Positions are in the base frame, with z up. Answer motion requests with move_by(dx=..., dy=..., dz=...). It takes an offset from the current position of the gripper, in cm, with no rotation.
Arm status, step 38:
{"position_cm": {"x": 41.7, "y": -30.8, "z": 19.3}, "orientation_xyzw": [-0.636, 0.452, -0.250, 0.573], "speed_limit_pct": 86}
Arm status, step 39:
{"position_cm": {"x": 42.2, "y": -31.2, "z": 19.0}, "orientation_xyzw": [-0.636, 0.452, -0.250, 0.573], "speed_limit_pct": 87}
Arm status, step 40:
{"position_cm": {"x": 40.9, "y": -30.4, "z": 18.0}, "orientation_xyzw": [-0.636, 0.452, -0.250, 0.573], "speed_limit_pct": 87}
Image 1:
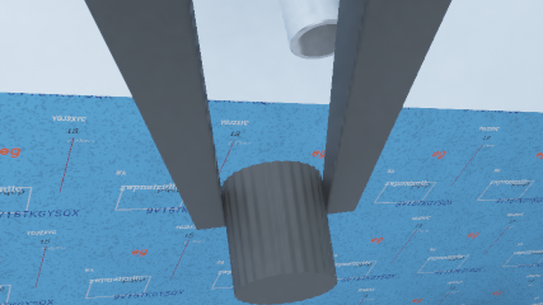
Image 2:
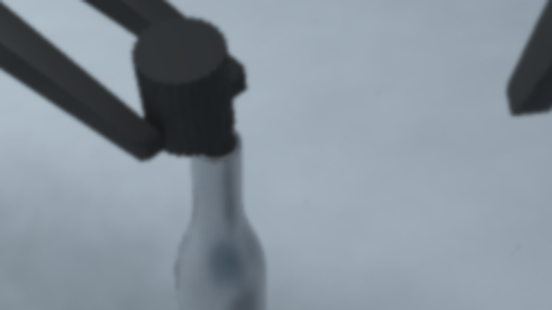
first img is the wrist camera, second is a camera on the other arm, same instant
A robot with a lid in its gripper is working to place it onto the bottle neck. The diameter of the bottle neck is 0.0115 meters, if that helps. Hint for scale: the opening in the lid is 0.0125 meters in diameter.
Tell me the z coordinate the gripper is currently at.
18.0
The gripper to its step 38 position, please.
move_by(dx=0.8, dy=-0.4, dz=1.3)
